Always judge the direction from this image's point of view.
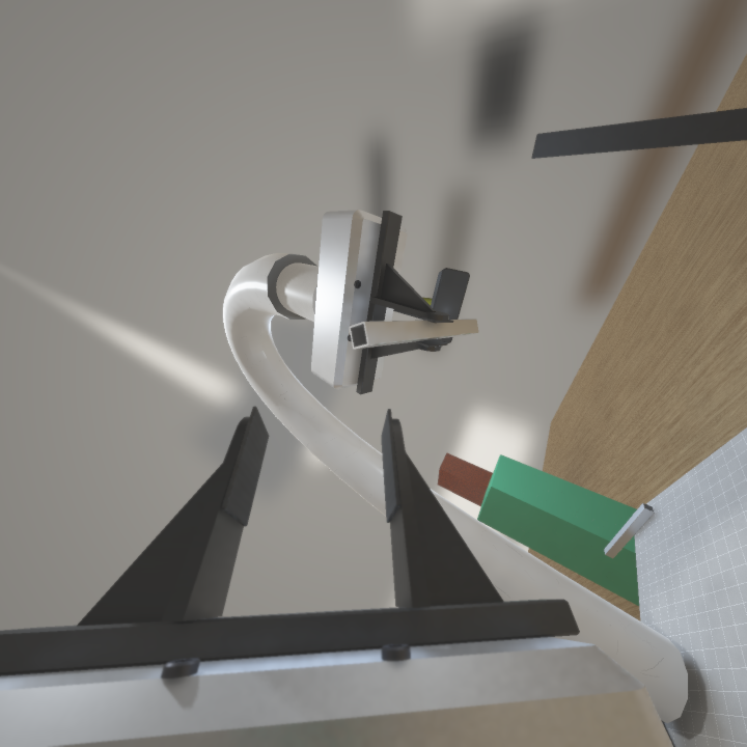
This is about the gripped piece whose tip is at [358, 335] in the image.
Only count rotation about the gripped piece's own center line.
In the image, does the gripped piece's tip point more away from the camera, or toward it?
Toward
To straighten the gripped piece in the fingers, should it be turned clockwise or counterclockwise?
Clockwise
